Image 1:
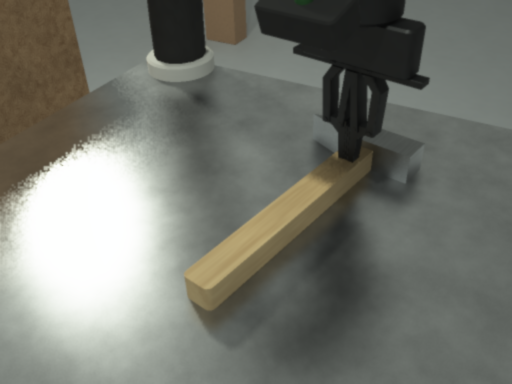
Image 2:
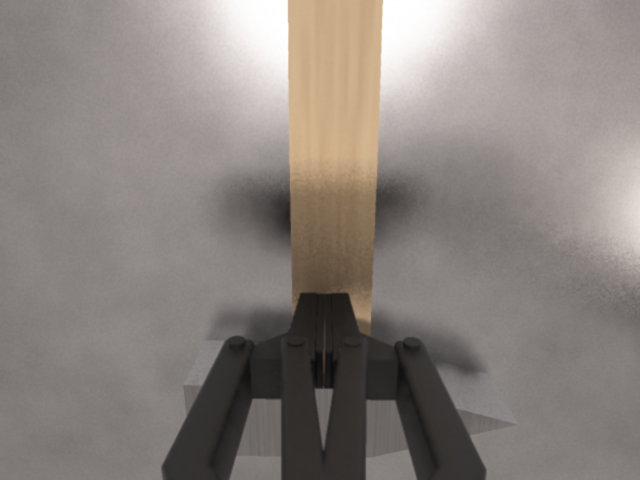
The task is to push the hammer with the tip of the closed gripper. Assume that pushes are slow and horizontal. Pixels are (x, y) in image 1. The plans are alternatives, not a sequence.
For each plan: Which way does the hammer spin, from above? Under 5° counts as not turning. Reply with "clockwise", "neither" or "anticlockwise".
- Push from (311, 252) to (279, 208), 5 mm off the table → clockwise
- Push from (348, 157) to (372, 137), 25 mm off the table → neither
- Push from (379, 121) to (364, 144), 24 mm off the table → neither
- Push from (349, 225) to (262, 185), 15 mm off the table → clockwise
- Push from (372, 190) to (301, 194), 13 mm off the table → clockwise
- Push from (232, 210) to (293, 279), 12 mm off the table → anticlockwise
